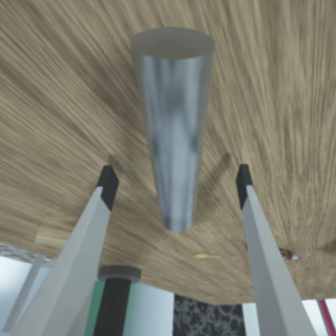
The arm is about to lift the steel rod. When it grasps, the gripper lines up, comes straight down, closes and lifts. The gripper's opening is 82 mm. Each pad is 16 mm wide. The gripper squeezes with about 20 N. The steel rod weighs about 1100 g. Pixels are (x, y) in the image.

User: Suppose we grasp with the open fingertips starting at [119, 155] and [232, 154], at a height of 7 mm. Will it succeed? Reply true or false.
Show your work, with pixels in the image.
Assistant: Way in: clear.
The fingers overlap it by 26 mm from their tips.
Width at the pads: 34 mm
Once gripped, the pads press on it head-on.
Weight: about 1100 g
Center of mass: [176, 165], 0 mm horizontally from the middle of where it's gripped
The pads can hold that.
Answer: true
